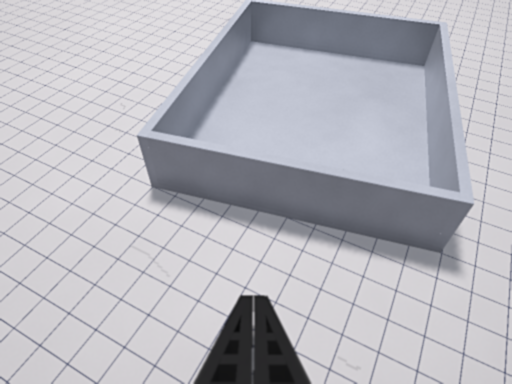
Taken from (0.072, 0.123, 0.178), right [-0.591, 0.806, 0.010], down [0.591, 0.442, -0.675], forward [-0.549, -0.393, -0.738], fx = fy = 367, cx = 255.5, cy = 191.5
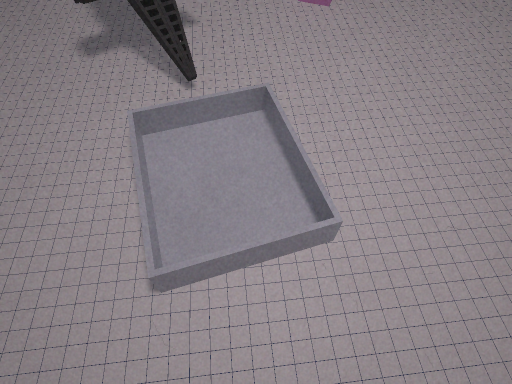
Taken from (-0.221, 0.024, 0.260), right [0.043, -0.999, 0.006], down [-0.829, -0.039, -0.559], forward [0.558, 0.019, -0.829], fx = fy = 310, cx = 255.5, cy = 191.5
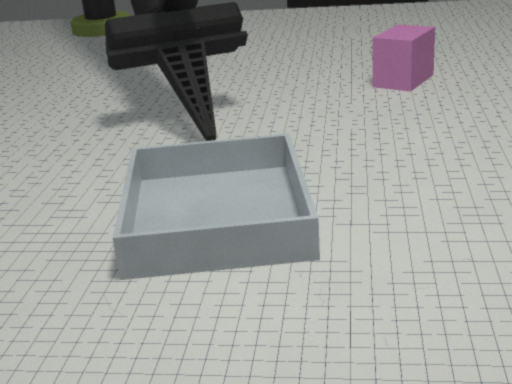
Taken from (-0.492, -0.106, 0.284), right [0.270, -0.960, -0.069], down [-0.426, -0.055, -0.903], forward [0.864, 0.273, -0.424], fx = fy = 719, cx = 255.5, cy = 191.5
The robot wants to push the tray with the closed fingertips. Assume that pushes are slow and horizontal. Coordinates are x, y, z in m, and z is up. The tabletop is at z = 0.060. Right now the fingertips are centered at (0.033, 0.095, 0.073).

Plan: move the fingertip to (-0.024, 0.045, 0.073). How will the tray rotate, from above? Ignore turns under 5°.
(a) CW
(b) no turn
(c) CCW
a

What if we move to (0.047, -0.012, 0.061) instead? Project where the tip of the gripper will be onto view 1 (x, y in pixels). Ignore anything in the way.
(27, 200)

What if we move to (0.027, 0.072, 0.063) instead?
(210, 271)
